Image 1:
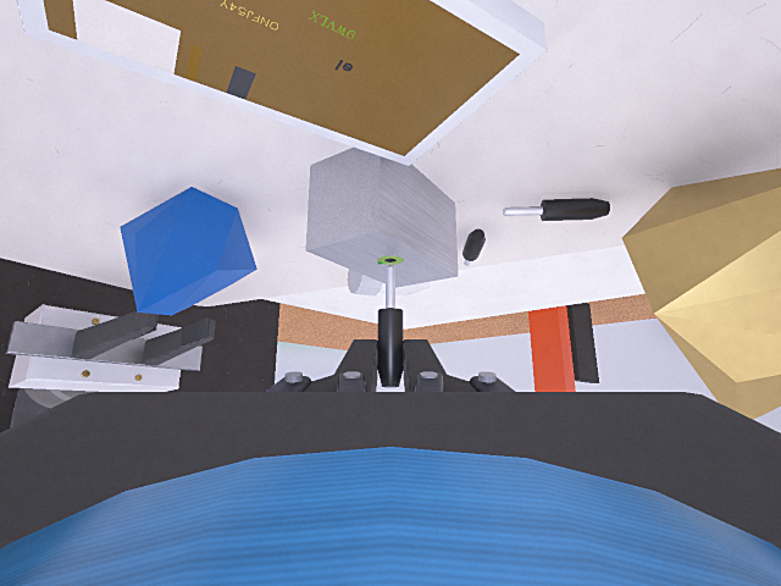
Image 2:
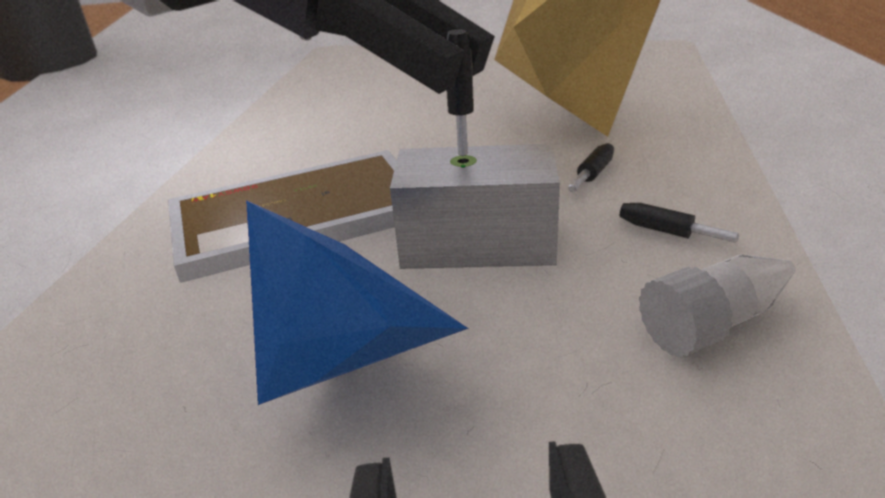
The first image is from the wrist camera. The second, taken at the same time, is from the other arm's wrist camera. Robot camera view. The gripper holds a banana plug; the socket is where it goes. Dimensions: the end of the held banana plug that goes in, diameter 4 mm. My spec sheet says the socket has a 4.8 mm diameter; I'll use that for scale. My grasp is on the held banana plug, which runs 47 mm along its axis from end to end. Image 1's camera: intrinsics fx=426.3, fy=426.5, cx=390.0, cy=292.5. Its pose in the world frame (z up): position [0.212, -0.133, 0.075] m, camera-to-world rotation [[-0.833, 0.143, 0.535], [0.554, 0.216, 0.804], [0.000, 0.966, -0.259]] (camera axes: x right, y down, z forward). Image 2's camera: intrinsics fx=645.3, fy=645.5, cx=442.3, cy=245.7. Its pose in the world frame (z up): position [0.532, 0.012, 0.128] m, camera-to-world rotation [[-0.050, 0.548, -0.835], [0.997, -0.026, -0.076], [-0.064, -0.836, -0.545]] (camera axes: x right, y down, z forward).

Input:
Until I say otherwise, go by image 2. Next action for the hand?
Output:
It's lined up and straight, so slide it straight in.
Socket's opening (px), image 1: (390, 260)
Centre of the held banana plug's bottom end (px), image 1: (390, 266)
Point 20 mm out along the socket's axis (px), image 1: (390, 308)
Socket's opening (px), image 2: (463, 160)
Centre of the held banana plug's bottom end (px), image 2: (463, 154)
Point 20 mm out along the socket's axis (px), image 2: (460, 112)
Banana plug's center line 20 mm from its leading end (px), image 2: (460, 105)
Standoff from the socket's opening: 2.7 mm
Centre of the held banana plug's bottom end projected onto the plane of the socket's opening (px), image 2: (463, 160)
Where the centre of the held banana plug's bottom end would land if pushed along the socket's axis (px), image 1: (390, 260)
